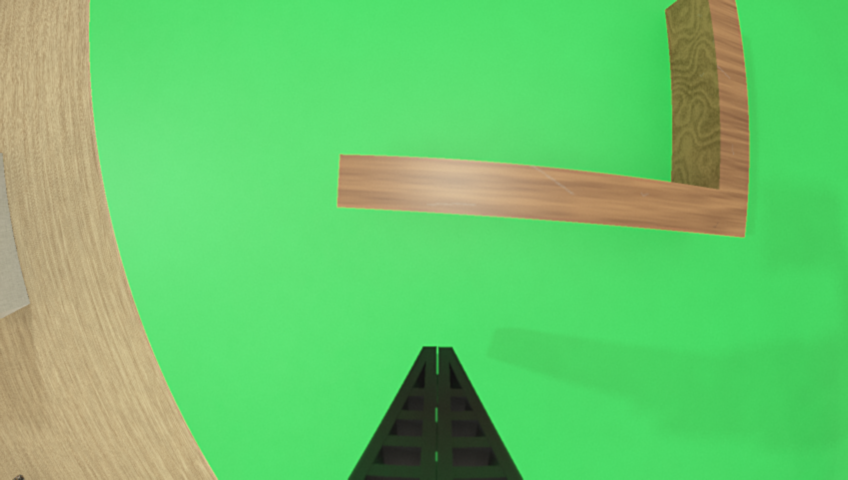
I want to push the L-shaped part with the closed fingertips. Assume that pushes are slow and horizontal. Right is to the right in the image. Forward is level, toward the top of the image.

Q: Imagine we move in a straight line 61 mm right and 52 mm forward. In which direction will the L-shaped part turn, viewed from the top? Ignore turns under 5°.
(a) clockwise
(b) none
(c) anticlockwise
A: b

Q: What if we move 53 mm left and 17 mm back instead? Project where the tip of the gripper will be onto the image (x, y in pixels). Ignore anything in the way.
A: (278, 397)

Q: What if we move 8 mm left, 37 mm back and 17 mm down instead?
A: (414, 428)
